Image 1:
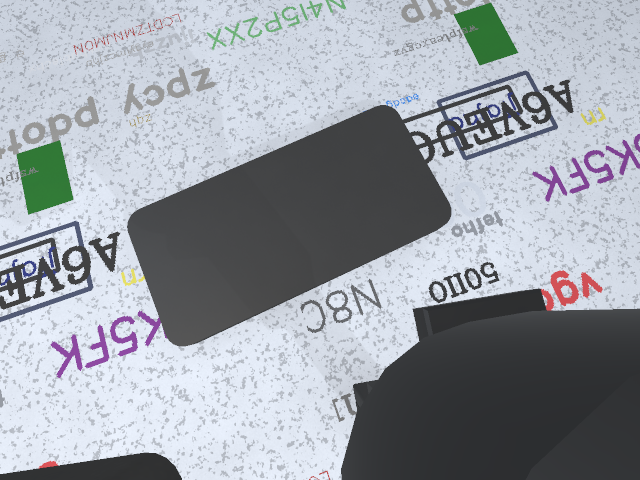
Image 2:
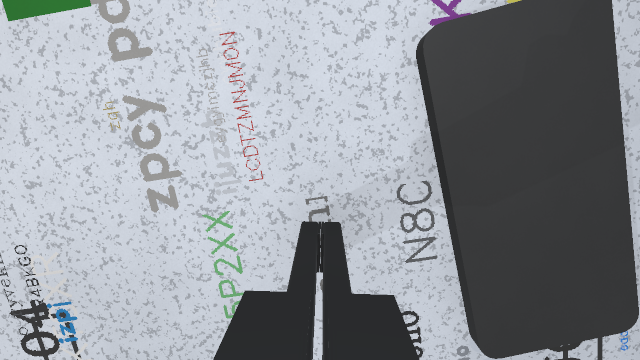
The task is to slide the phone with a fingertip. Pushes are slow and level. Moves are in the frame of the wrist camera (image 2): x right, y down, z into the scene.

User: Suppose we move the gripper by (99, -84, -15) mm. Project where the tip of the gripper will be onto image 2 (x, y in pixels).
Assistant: (557, 45)

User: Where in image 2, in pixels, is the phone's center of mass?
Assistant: (531, 188)

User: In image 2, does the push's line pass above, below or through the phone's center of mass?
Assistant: Above it

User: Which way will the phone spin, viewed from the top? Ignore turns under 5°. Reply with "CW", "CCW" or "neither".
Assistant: CW

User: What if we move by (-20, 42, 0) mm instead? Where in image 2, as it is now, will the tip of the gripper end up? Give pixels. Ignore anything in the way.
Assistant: (278, 329)
